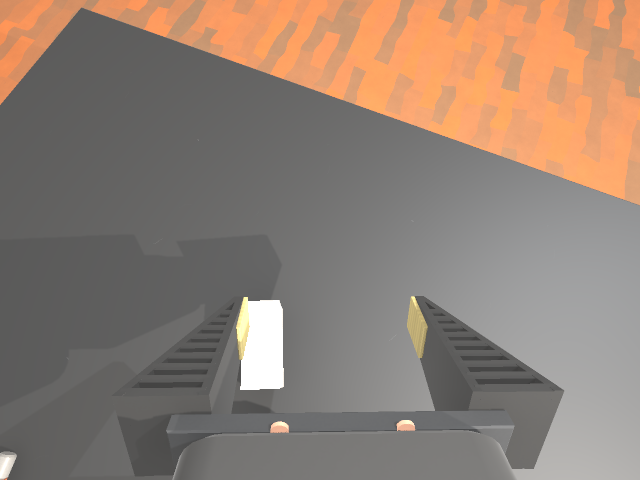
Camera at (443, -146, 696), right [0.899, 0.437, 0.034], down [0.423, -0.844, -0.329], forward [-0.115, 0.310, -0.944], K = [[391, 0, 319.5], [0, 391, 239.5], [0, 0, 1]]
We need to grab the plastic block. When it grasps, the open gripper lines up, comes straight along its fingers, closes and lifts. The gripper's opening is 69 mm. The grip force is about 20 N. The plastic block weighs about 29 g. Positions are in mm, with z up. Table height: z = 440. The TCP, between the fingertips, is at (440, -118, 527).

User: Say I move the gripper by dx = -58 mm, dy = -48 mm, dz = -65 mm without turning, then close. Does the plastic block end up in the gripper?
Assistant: No
